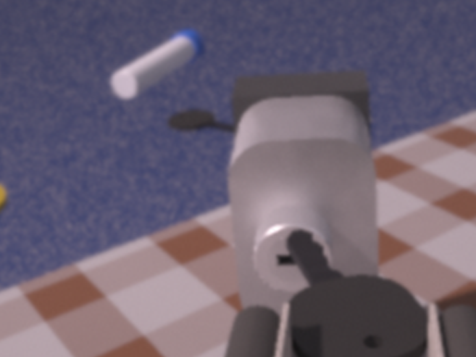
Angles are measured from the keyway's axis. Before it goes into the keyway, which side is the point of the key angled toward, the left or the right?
It's angled toward the left.
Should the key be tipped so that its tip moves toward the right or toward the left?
Its tip should move toward the right.
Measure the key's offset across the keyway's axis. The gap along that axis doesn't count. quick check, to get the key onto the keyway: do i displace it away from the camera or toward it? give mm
away from the camera, 12 mm
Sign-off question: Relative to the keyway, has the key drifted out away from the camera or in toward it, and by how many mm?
In toward the camera, 12 mm
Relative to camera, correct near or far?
Far
